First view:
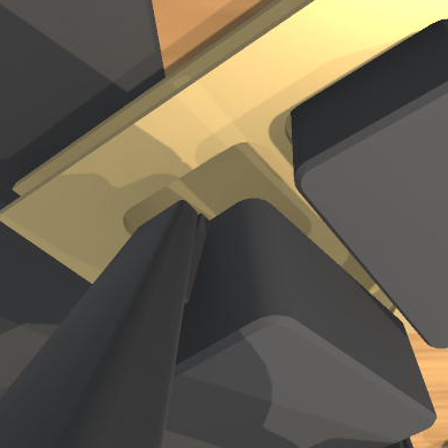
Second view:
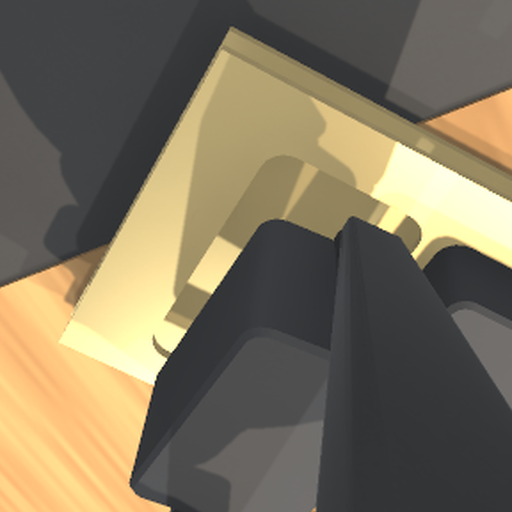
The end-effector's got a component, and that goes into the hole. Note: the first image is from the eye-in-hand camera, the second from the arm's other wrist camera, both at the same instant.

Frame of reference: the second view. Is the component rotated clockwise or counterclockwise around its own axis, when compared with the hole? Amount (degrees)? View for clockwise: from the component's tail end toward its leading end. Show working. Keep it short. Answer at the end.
Across its leading end, its midline runs from (208, 305) to (348, 359)
Matched to the hole, that would run from (209, 304) to (347, 360)
So it's rolled about 2° counterclockwise
So: Counterclockwise, 2°

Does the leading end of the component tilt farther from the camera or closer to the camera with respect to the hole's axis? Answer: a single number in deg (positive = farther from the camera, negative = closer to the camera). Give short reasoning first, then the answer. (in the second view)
If it were straight, the component would be seen about 43° from end-on
It's seen about 52° from end-on
Its tail end leans 52 - 43 = 9° farther from the camera, so its leading end points closer to the camera
So: -9

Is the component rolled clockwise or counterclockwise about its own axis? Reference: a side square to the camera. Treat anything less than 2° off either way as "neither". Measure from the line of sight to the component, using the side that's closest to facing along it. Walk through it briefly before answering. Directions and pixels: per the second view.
Across its leading end, its midline runs from (208, 305) to (348, 359)
Square to the camera, that would run from (202, 323) to (357, 342)
So it's rolled about 22° clockwise
So: Clockwise

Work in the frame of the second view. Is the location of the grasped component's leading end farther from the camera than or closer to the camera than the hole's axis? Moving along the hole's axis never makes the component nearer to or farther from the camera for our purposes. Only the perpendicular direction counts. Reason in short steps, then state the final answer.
The second view: leading end at (279, 333), hole at (279, 292)
The first view: leading end at (280, 306), hole at (274, 270)
Let g be the gap along the axis, d the offset away from the second view's camera, and s the offset to the right in the second view
s ≈ 1.1 mm
In the second view it looks 6.9 mm out along the axis: 0.65 g + 0.76 d = 6.9
In the first view it looks 1.2 mm across the axis (right is positive): 0.84 d + 0.54 s = 1.2
Solving: g = 9.8 mm, d = 0.7 mm
So: Farther
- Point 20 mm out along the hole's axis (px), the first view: (274, 354)
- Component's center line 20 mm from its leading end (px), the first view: (299, 405)
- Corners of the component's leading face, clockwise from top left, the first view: (118, 282), (254, 192), (402, 324), (297, 378)
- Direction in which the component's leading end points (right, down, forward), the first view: [-0.20, -0.75, 0.63]
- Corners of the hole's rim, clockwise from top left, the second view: (273, 146), (432, 227), (283, 412), (144, 348)
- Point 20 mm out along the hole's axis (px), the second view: (267, 372)
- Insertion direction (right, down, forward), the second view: [0.10, -0.46, 0.88]
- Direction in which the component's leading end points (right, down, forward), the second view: [0.10, -0.60, 0.80]
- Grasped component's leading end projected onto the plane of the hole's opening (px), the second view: (284, 295)
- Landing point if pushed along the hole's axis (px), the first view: (280, 268)

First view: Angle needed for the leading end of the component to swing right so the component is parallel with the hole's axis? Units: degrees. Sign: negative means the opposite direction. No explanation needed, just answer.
8

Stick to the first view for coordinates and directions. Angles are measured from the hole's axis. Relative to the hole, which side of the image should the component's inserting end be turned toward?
Right
